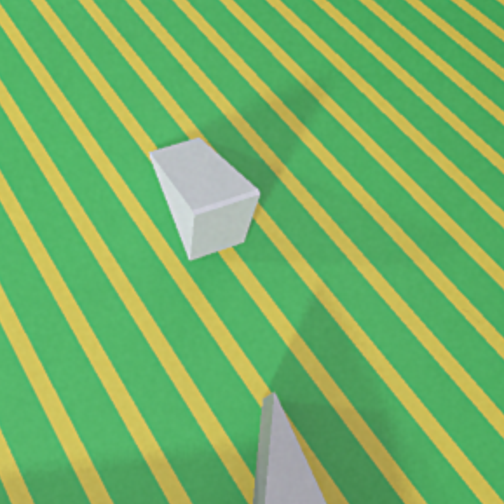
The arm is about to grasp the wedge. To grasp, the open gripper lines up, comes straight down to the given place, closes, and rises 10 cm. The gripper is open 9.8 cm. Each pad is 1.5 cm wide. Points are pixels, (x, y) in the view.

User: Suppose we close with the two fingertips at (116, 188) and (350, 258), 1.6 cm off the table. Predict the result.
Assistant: It's held firmly, and lifts cleanly.
